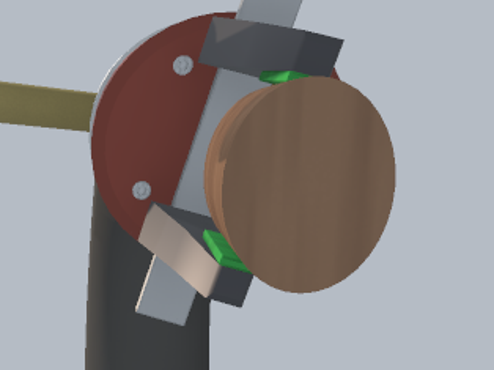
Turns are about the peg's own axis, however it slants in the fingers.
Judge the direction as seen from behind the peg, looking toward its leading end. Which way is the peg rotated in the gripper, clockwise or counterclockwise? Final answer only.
clockwise
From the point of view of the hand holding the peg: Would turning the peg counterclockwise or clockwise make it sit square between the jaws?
counterclockwise
